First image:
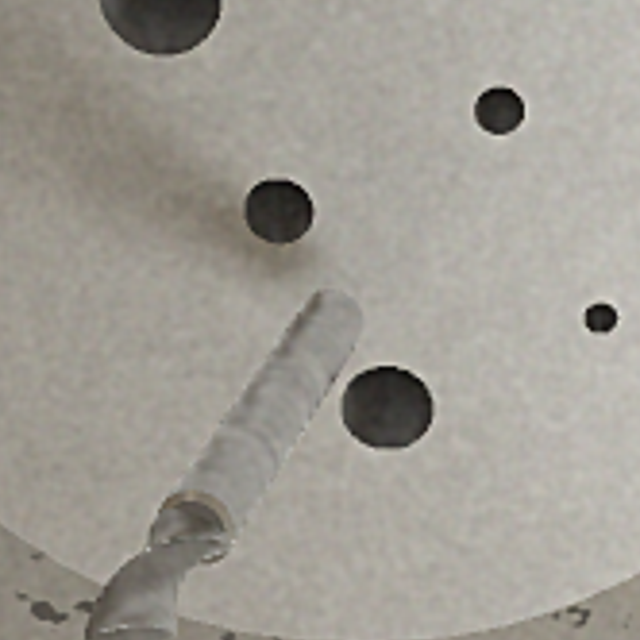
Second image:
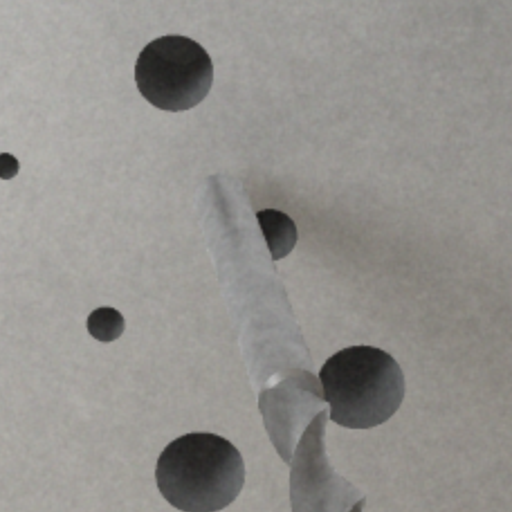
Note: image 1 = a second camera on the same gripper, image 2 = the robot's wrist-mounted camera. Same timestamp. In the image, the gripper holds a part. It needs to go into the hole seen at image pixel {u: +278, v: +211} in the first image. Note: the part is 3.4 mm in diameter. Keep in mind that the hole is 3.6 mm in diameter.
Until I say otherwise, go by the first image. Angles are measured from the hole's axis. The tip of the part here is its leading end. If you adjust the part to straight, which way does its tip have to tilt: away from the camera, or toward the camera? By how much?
Toward the camera, 5 degrees

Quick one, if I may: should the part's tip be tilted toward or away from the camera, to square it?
Toward

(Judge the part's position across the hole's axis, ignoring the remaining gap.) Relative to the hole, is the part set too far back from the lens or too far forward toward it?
Too far back from the lens, 3.3 mm.

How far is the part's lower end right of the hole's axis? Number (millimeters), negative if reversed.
3.8

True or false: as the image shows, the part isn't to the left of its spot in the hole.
True
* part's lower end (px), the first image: (333,319)
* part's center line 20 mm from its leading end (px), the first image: (237,465)
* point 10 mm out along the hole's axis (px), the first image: (259,295)
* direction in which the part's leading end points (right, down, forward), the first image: [0.21, -0.46, 0.86]
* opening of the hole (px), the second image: (270,235)
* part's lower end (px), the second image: (219,196)
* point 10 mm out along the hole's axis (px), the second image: (272,282)
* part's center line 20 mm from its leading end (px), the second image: (269,336)
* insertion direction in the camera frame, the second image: [-0.10, -0.28, 0.96]
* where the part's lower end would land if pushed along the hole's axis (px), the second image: (219,179)
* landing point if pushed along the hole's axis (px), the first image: (339,284)

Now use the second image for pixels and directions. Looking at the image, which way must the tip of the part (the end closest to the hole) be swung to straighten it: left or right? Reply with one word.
right

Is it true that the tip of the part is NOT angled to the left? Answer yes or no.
no
